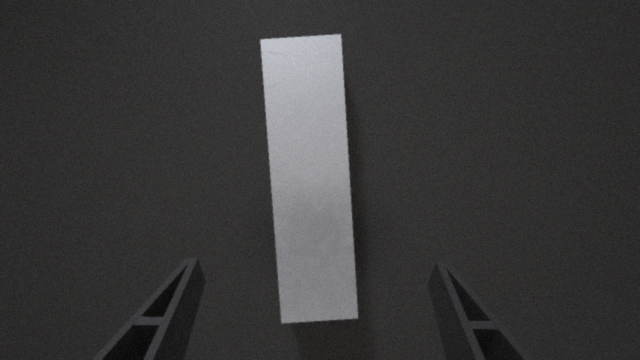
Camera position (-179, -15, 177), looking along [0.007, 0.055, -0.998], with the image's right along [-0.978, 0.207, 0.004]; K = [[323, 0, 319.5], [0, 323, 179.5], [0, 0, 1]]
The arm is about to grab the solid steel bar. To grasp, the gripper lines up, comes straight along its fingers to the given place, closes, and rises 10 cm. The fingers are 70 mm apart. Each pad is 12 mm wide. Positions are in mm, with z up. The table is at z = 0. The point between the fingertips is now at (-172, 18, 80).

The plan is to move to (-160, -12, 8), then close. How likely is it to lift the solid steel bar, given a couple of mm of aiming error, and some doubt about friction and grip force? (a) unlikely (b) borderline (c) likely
b

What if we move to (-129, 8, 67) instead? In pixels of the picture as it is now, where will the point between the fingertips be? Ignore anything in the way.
(190, 254)

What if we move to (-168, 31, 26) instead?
(314, 261)

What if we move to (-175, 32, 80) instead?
(335, 315)

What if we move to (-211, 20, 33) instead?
(403, 222)

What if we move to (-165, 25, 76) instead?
(301, 293)

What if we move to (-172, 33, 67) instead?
(326, 301)
